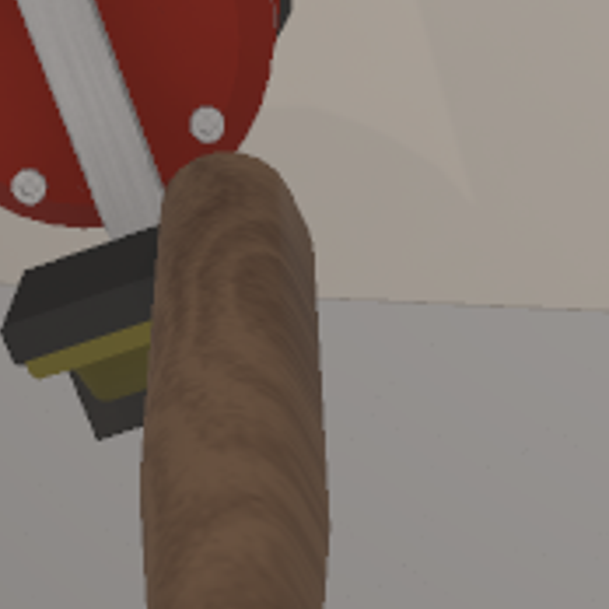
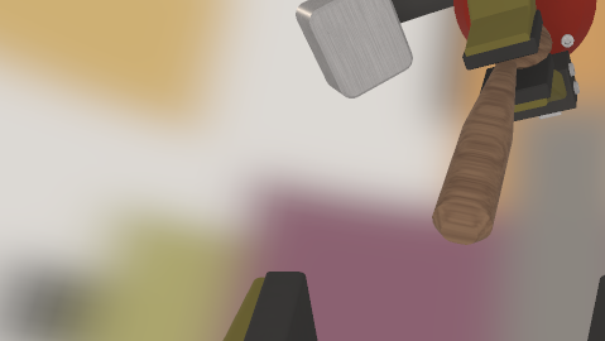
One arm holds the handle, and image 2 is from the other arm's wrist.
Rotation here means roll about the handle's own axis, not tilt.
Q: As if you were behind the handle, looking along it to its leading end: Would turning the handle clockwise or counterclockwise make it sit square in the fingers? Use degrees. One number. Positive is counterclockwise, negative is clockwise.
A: -25.5
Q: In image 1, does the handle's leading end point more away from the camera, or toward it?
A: Away
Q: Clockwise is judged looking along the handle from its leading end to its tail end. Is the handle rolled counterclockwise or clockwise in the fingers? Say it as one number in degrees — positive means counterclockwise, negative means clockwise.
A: -25.5
